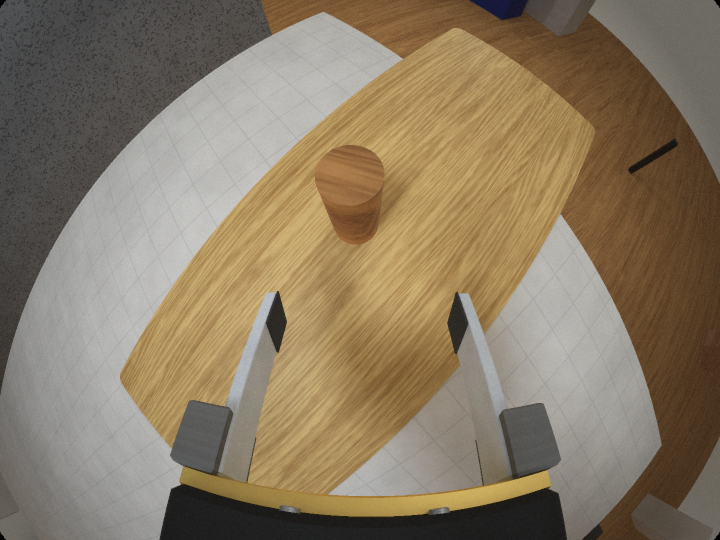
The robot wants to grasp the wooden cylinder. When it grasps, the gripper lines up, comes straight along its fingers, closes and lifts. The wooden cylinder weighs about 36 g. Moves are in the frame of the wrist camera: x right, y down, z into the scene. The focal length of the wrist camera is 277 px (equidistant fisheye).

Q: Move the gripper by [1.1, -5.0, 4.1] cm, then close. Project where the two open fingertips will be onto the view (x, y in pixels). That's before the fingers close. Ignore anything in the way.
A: [321, 213] and [445, 214]

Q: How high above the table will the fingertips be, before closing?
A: 3.5 cm

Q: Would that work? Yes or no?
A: Yes
